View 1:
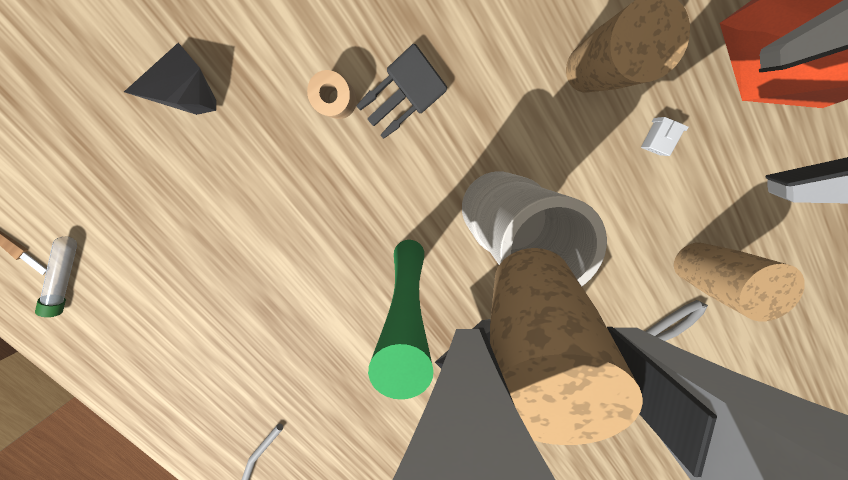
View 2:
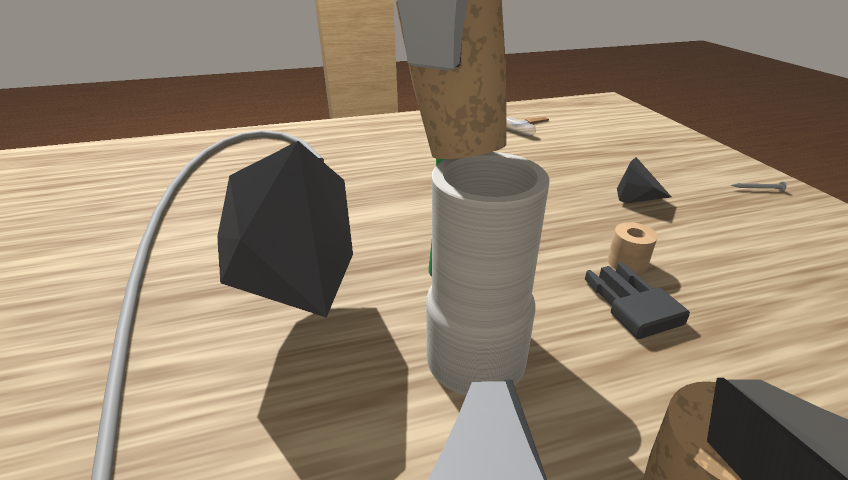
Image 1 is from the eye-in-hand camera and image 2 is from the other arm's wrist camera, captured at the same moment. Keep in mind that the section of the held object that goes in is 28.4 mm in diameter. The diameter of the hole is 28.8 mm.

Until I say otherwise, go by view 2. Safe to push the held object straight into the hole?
No. Swing the held object's tail end 11 degrees to the right and 13 degrees nearer to the camera, pivoting on its tip. Shift the held object 7 mm to the right and 10 mm nearer to the camera. Then push it straight in.
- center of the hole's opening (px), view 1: (554, 249)
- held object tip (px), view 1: (531, 278)
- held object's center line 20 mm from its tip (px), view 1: (542, 321)
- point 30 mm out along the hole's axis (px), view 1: (604, 287)
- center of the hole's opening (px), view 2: (490, 174)
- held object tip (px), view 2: (468, 150)
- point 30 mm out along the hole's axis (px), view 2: (497, 72)
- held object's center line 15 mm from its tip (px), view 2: (462, 101)
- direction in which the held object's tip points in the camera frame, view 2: [0.16, 0.92, 0.36]
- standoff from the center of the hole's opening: 4 mm
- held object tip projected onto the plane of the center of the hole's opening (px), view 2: (468, 160)
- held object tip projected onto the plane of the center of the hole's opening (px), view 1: (528, 274)
